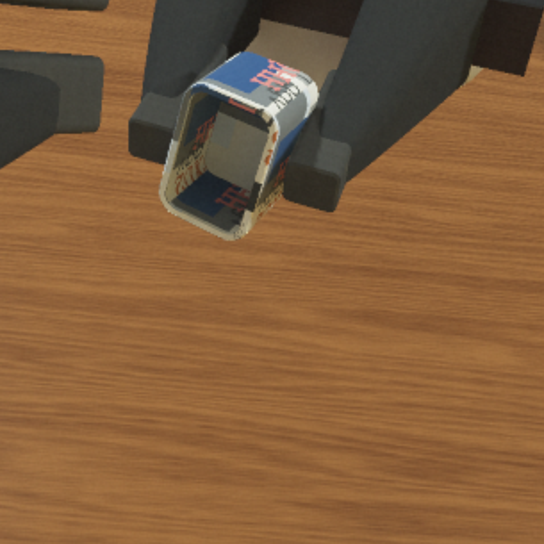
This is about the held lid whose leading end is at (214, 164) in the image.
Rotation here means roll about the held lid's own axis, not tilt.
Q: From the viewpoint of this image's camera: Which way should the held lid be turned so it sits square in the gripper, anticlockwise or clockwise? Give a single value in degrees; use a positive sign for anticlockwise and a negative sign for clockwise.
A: +6
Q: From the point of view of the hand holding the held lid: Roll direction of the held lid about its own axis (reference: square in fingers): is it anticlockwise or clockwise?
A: Anticlockwise
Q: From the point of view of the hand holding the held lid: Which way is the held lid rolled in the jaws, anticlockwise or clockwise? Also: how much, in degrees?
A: Anticlockwise, 6°
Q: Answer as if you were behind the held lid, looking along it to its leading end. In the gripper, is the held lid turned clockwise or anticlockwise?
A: Anticlockwise
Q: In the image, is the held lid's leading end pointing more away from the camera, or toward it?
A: Toward
